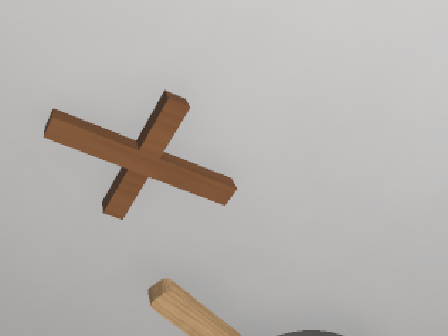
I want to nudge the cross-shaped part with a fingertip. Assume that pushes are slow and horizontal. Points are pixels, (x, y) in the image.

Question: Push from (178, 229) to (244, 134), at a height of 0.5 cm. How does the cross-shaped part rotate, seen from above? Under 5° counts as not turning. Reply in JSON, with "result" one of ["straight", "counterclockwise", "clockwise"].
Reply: {"result": "counterclockwise"}
